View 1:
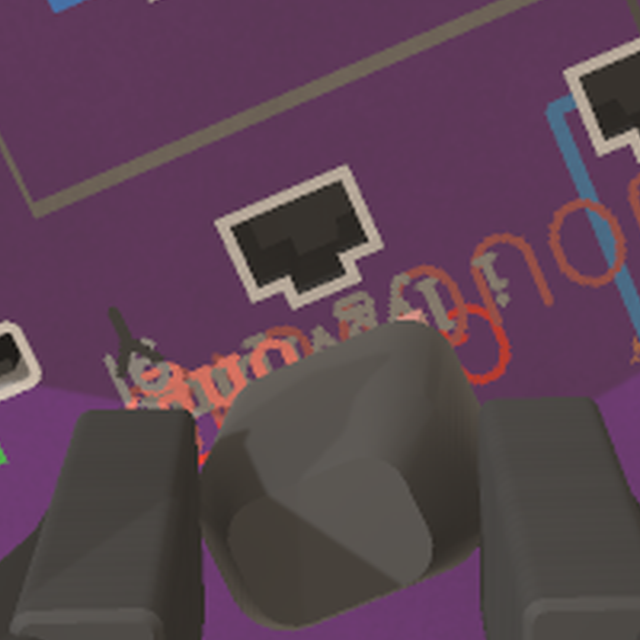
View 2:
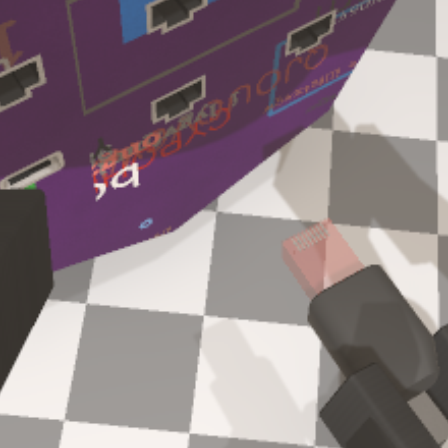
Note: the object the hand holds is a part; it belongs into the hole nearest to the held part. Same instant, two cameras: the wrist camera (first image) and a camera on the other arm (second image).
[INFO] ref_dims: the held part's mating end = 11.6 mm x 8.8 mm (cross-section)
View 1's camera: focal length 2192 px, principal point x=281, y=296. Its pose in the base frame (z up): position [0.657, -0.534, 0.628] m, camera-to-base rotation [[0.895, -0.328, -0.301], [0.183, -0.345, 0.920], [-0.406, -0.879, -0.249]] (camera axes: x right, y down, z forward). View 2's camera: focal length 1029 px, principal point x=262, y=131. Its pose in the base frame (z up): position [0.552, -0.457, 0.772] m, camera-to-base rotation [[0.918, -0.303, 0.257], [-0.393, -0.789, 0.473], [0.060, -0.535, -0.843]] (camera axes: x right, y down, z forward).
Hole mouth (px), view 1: x=299, y=234
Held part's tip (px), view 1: x=371, y=373
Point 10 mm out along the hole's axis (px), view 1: x=298, y=261
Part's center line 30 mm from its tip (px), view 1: x=342, y=493
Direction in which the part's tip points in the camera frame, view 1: [0.10, -0.23, 0.97]
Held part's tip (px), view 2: x=304, y=236
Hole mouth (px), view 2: x=178, y=99
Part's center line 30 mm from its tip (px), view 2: x=384, y=351
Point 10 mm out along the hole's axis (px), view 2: x=202, y=131
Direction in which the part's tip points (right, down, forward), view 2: [-0.51, -0.70, 0.50]
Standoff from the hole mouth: 42 mm
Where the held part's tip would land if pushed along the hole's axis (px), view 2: x=198, y=96
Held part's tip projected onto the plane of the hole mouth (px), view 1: x=359, y=238
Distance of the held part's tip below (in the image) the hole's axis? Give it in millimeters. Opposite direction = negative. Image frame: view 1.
0
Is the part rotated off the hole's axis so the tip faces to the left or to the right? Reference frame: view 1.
Right
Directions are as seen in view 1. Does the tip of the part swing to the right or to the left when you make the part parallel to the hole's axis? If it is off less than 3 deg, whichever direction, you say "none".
Left
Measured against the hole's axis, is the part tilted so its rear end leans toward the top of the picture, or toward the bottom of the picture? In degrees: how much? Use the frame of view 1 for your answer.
Up, 2.8 deg
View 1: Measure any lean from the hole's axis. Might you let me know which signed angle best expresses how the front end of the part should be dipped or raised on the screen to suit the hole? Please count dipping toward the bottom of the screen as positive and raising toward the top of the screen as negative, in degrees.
-2.8°
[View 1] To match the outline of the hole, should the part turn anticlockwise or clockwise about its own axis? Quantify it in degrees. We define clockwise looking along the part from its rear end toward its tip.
Clockwise, 1.6 deg
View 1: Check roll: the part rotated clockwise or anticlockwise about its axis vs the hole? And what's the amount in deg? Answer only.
Anticlockwise, 1.6 deg
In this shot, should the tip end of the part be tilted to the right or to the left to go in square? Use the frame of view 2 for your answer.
It should be tilted to the left.
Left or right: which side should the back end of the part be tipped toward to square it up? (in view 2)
Right
